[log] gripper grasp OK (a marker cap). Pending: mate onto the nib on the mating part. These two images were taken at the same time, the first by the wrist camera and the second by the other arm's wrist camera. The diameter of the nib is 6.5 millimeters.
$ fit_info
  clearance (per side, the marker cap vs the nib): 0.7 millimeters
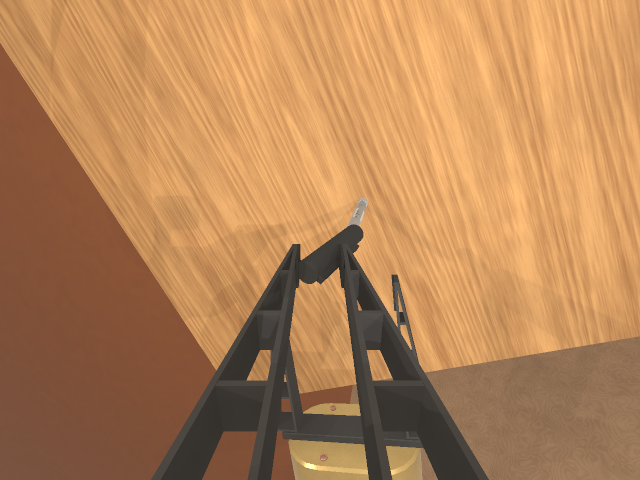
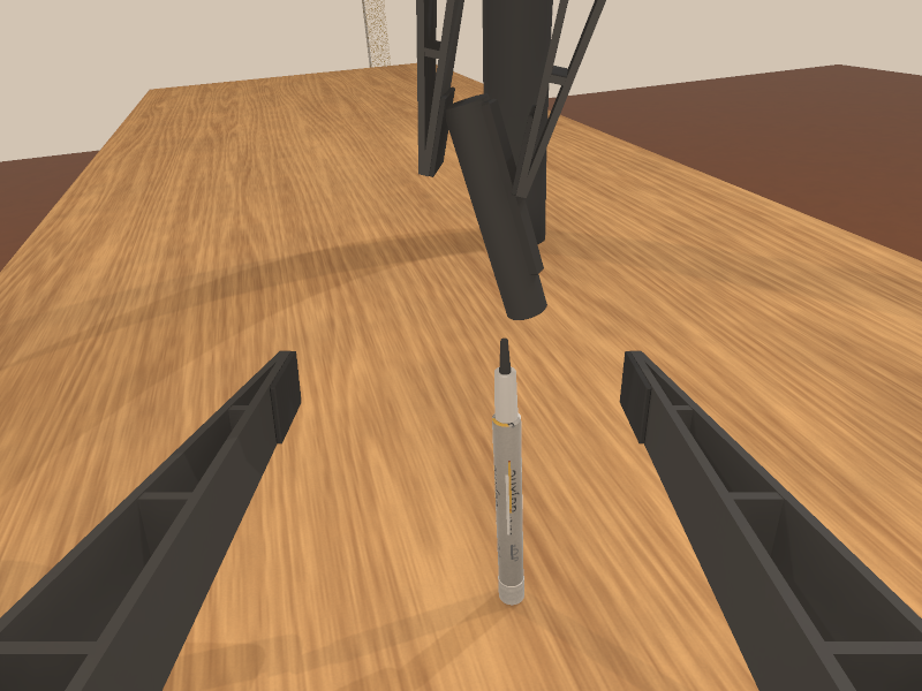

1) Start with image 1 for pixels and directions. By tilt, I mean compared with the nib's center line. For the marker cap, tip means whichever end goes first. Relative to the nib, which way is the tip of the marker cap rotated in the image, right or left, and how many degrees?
Right, 14 degrees
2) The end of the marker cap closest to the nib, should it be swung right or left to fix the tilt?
It should be swung left.
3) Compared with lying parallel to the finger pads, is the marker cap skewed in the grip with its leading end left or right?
right
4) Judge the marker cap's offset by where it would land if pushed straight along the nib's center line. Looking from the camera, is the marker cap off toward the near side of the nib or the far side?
Near side
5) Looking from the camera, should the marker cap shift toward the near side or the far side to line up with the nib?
Far side
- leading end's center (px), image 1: [354, 233]
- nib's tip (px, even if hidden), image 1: [346, 244]
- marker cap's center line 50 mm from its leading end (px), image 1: [313, 267]
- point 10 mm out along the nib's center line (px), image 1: [343, 250]
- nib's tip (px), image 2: [504, 339]
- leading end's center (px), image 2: [527, 310]
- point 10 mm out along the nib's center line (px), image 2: [503, 305]
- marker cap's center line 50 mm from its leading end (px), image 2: [472, 126]
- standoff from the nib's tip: 4 mm
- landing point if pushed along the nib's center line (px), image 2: [527, 323]
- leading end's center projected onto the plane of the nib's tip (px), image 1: [355, 230]
